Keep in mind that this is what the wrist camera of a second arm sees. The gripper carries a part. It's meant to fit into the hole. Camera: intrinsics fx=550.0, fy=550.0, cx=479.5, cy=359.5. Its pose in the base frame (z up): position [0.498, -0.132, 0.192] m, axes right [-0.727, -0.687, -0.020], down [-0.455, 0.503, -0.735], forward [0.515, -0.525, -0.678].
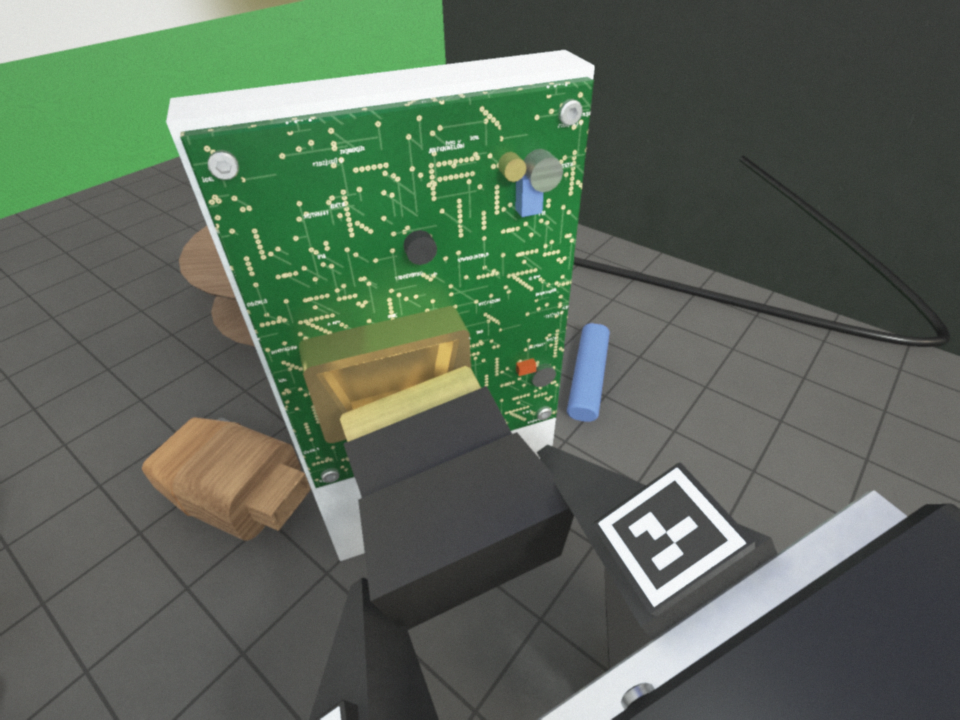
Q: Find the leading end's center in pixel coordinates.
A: [410, 408]
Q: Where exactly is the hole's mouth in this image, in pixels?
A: [395, 388]
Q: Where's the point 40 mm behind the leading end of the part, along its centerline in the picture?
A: [477, 563]
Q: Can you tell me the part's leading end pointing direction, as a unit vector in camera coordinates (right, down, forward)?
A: [-0.41, -0.75, 0.52]
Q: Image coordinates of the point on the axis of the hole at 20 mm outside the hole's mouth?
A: [416, 448]
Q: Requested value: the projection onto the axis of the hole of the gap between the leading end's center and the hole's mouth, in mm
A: 6.8 mm
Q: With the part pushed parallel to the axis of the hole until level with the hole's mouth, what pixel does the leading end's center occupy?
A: [404, 390]
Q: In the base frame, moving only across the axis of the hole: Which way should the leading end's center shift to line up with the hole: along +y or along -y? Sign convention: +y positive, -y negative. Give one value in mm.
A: 1.8
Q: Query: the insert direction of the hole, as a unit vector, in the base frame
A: [0.89, -0.45, 0.00]
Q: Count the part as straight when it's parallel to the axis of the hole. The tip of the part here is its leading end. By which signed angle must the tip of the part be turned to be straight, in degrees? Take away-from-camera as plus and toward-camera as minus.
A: +12.4°
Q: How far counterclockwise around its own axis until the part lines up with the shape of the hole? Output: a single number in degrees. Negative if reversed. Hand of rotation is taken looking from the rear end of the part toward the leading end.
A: -5.9
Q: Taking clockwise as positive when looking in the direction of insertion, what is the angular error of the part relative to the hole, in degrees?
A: -5.9°
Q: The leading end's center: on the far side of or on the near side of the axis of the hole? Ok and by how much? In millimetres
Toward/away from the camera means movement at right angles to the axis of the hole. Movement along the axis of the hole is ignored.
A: far side, 1.6 mm
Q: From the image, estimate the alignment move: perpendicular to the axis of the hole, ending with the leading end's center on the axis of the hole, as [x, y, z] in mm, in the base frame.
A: [0.9, 1.8, 1.3]
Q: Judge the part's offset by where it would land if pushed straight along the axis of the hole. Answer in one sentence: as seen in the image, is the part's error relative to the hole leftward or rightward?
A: Its error is rightward.
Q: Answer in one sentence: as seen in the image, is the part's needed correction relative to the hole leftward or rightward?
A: Its needed correction is leftward.
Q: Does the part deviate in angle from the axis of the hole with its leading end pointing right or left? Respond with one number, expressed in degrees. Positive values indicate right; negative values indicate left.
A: -3.1
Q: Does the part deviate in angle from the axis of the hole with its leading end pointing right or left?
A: left
